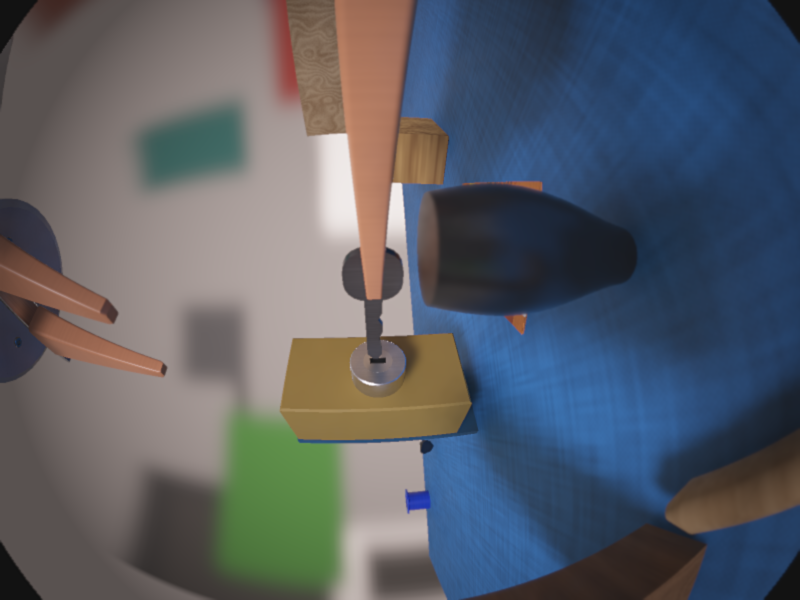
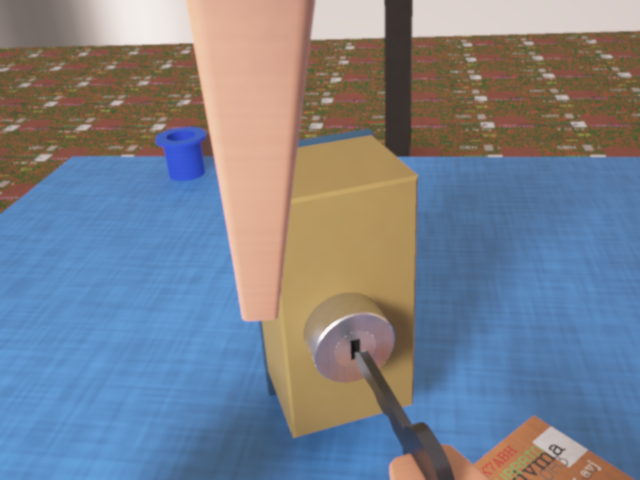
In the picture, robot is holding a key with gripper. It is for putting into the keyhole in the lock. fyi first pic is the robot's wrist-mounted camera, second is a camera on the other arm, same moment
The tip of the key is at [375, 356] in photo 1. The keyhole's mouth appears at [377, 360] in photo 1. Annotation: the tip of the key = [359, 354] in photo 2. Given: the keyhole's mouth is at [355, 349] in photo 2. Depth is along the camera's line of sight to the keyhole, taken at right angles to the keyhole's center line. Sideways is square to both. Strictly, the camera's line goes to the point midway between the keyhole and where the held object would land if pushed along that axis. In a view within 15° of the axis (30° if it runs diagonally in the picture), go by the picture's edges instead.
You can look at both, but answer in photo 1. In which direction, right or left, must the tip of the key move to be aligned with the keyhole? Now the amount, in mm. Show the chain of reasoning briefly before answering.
Tip at [375, 356], keyhole at [377, 360]
Gap along the axis ≈ 3.4 mm
Pushed straight in, it lands at [375, 360]
Its miss has a component of 1.9 px left
Scale that way ≈ 2.31 px/mm
Offset = 1.9 / 2.31 = 0.8 mm
Final answer: 0.8 mm right
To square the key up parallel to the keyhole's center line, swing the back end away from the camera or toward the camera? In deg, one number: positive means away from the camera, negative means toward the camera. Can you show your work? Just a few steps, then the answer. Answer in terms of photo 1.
Tip at [375, 356]
30 mm back along its center line: [373, 304]
If it were straight, that would be at [373, 304]
The difference has a component of 0.0 px away from the camera
At about 1.96 px/mm, that's 0.0 / 1.96 = 0.0 mm
Its back end leans asin(0.0 / 30) = 0° that way
Final answer: 0
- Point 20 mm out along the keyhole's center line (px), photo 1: [376, 330]
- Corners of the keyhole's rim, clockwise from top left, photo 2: [350, 340], [360, 338], [360, 357], [350, 360]
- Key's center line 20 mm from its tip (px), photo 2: [387, 402]
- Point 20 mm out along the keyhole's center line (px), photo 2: [382, 395]
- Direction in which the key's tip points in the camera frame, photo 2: [-0.30, -0.46, 0.84]
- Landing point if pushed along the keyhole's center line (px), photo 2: [355, 347]
